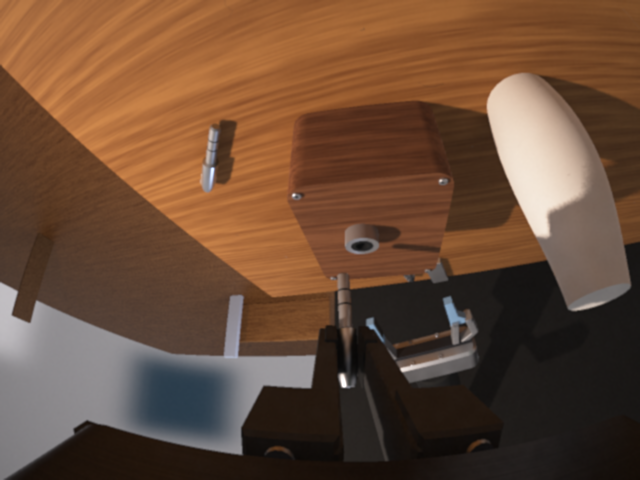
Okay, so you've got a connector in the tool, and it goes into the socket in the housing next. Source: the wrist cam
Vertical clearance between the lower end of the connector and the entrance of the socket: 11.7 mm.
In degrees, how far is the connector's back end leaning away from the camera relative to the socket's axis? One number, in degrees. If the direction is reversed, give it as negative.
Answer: 0

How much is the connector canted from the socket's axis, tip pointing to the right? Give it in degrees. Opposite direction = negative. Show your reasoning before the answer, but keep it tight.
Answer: Tip at (343, 274)
50 mm back along its center line: (347, 370)
If it were straight, that would be at (344, 370)
The difference has a component of 3.8 px to the right
At about 2.12 px/mm, that's 3.8 / 2.12 = 1.8 mm
Its back end leans asin(1.8 / 50) = 2° that way, so its tip points to the left
Answer: -2

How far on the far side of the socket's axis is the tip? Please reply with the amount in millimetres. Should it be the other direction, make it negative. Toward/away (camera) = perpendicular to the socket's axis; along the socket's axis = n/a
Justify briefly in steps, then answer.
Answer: Tip at (343, 274), socket at (362, 246)
Gap along the axis ≈ 11.7 mm
Pushed straight in, it lands at (342, 254)
Its miss has a component of 7.0 px further from the camera
Scale that way ≈ 0.87 px/mm
Offset = 7.0 / 0.87 = 8.0 mm
Answer: 8.0

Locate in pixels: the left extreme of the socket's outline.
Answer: (355, 246)

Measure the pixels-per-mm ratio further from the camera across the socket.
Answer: 0.9

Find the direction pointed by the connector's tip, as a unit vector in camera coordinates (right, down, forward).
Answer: [-0.02, -0.87, 0.49]
